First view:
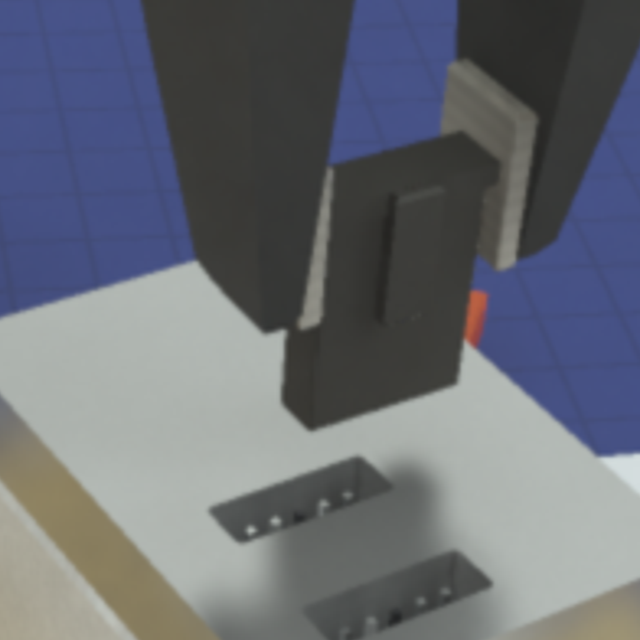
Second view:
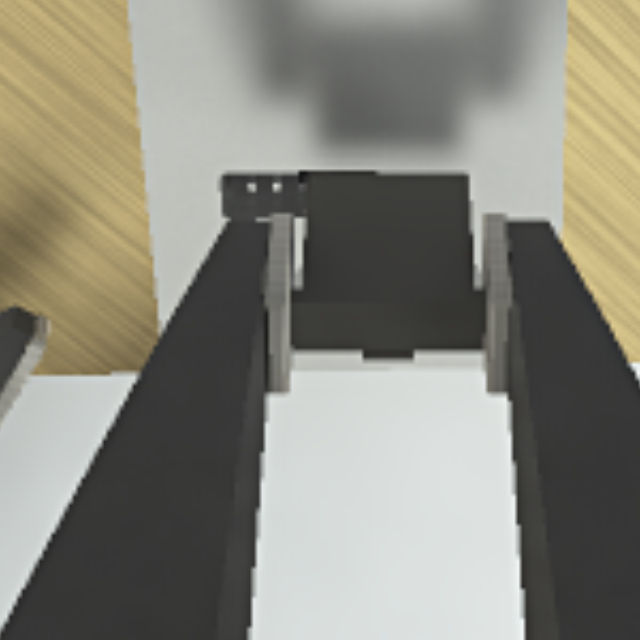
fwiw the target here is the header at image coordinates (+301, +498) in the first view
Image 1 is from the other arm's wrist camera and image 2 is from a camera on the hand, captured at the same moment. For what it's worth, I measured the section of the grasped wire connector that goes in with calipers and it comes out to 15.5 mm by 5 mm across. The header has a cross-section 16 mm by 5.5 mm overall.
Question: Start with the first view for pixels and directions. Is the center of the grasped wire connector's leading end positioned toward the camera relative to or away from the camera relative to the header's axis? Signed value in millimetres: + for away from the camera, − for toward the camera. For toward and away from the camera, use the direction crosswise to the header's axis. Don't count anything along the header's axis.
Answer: 8.2
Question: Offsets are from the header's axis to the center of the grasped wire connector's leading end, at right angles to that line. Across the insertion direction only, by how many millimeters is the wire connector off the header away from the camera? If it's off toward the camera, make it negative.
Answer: +8.2 mm
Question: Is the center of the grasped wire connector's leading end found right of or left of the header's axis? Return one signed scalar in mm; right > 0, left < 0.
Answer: 5.0
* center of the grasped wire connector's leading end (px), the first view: x=369, y=394
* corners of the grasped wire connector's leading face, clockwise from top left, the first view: x=277, y=403, x=428, y=356, x=460, y=386, x=308, y=435
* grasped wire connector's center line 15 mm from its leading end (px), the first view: x=386, y=242
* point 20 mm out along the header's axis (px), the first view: x=318, y=297
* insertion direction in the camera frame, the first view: [-0.08, 0.68, 0.73]
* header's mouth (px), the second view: x=300, y=194
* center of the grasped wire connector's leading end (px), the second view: x=388, y=192
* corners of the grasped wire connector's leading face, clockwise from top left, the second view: x=308, y=171, x=468, y=171, x=467, y=214, x=309, y=214
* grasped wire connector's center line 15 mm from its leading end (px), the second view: x=388, y=283
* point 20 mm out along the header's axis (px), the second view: x=291, y=314
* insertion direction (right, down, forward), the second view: [-0.02, -0.47, 0.88]
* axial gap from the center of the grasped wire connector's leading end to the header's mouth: 5.4 mm
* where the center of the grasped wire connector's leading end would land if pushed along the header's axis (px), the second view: x=388, y=163
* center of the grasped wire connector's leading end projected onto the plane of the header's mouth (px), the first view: x=364, y=446
